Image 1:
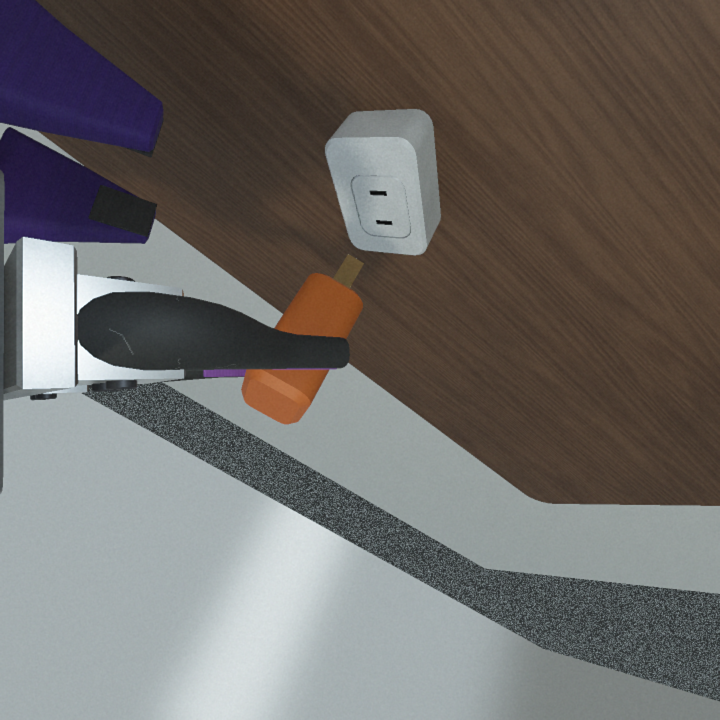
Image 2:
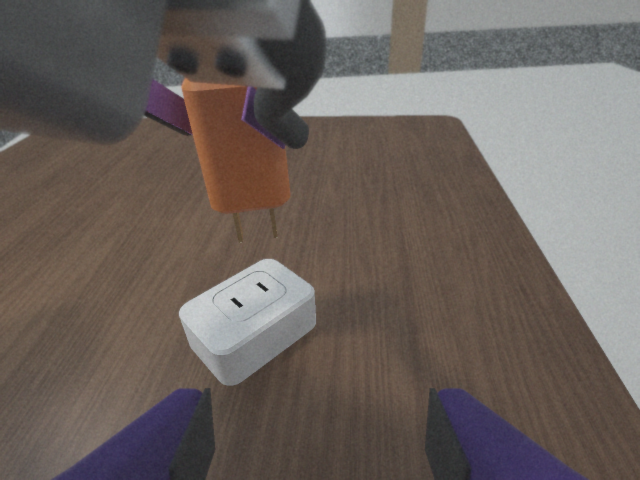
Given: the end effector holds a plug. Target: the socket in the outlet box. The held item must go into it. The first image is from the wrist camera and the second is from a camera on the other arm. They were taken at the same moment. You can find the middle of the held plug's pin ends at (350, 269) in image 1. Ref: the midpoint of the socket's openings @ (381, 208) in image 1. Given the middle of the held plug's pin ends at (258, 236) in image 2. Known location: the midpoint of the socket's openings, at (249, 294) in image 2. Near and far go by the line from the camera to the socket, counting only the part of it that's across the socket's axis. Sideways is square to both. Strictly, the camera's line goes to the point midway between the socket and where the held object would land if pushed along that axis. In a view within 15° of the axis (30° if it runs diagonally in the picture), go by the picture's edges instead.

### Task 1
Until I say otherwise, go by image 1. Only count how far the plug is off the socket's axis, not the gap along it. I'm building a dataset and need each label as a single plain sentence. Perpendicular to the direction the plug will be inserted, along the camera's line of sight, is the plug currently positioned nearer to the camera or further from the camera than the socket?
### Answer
It is positioned further from the camera.
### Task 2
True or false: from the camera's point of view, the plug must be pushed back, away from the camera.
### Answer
False
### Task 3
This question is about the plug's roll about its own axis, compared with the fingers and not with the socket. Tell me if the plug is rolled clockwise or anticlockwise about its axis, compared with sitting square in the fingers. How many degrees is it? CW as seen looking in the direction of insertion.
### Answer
Anticlockwise, 30°
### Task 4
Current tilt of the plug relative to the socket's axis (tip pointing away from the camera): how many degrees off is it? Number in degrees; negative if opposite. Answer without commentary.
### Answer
1
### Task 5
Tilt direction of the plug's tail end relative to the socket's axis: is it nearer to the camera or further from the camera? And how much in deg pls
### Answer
Nearer, 1°
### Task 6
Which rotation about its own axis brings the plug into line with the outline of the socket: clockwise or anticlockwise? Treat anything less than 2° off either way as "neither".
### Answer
Anticlockwise
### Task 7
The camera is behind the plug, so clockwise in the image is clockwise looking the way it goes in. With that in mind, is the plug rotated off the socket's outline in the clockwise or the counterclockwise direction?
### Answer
It's rotated off in the clockwise direction.
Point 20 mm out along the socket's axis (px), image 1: (360, 242)
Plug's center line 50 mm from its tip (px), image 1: (283, 380)
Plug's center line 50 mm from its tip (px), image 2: (234, 99)
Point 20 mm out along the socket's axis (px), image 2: (242, 256)
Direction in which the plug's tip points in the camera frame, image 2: [0.05, 0.80, 0.59]
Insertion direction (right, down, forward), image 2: [0.03, 0.81, 0.59]
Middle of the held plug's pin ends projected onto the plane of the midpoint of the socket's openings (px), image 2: (266, 289)
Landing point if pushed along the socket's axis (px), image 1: (378, 222)
